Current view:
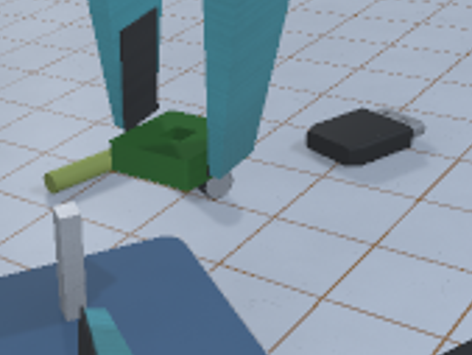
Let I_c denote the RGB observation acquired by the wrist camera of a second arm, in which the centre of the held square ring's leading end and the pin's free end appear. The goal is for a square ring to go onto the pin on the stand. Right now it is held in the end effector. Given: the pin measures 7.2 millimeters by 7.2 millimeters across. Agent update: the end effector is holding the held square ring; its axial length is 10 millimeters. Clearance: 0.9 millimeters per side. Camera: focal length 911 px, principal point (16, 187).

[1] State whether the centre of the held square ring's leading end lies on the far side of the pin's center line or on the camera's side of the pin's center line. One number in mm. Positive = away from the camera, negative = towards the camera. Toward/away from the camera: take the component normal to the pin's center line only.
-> 15
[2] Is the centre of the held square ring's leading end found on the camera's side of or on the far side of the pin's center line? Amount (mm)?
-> far side, 15 mm
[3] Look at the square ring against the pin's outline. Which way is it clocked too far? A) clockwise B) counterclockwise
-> B
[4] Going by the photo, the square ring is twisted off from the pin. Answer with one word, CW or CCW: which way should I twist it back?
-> CW
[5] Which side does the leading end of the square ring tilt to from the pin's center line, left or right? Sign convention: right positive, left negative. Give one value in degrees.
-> 4
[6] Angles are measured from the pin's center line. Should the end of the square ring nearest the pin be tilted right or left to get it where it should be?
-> left
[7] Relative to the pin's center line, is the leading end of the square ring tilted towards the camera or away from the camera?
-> towards
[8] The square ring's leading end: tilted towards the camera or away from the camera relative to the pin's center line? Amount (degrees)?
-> towards, 10 deg
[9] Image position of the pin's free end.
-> (66, 210)
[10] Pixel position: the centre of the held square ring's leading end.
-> (179, 163)
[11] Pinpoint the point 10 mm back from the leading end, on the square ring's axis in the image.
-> (177, 134)
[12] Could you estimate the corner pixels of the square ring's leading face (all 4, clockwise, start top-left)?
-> (110, 170), (172, 138), (250, 156), (188, 192)
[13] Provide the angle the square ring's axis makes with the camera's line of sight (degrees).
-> 66 deg
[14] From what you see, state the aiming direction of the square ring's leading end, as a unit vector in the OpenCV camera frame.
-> [0.13, 0.90, 0.41]
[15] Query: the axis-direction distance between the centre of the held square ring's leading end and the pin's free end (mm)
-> 6 mm
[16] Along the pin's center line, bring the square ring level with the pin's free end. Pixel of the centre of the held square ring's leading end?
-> (179, 180)
